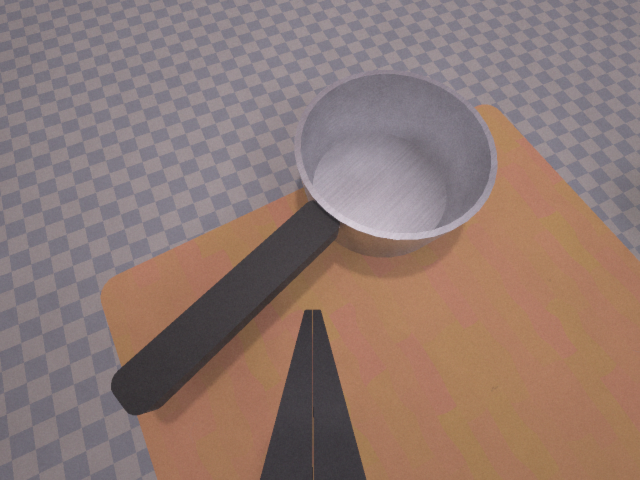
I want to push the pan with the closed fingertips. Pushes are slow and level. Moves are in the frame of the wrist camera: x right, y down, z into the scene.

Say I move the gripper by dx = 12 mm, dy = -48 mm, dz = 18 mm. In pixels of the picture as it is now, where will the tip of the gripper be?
(336, 217)

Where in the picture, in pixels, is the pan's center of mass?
(373, 185)

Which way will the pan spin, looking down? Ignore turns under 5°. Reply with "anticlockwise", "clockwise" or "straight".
clockwise

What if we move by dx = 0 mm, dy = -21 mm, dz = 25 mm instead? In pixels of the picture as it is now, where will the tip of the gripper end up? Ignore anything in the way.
(313, 266)

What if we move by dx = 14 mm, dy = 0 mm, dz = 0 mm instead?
(341, 314)

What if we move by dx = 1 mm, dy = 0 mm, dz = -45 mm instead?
(311, 345)

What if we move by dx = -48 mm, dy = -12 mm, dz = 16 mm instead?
(222, 284)

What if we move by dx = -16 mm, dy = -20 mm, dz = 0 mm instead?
(280, 272)

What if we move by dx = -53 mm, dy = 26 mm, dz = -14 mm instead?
(190, 383)

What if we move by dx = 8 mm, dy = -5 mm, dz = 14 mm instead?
(329, 298)
